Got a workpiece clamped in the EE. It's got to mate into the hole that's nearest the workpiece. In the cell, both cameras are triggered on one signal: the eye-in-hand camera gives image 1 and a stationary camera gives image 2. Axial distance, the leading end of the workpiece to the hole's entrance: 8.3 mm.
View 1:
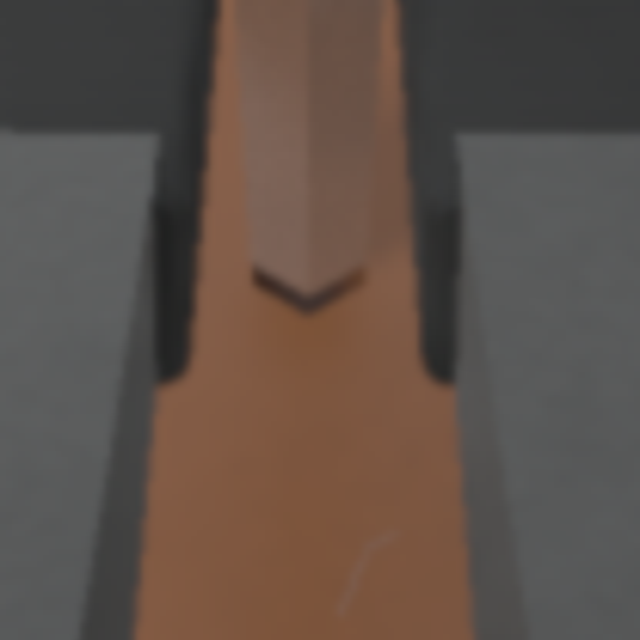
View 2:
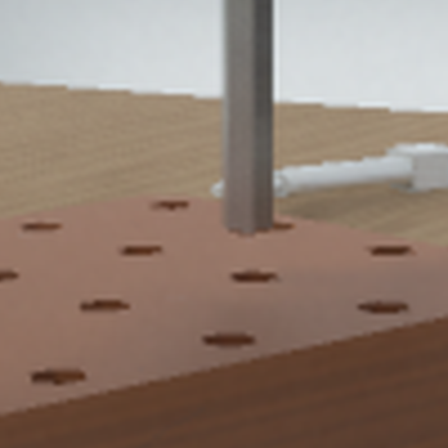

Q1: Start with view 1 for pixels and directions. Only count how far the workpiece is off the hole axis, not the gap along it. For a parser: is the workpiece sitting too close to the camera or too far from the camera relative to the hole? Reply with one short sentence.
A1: It is too close to the camera.
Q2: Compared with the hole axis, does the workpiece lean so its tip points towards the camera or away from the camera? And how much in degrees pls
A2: 0°
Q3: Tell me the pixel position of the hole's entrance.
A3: (308, 252)
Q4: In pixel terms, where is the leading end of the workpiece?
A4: (308, 233)
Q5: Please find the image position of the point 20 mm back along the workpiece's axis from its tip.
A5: (308, 121)
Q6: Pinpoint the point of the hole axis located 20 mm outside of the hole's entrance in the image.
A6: (309, 148)
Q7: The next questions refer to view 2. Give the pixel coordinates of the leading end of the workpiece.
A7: (247, 230)
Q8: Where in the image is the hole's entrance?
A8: (254, 277)
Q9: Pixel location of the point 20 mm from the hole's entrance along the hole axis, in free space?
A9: (254, 161)
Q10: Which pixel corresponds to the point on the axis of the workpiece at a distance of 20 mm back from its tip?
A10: (247, 113)
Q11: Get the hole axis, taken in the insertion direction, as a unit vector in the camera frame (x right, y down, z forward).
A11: [0.04, 0.96, 0.29]
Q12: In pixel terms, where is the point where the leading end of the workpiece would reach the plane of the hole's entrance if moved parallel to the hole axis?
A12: (247, 278)
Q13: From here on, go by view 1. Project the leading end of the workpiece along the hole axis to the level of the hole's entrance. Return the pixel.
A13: (308, 272)
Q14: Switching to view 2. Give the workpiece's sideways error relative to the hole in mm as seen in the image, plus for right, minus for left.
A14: -1.1 mm
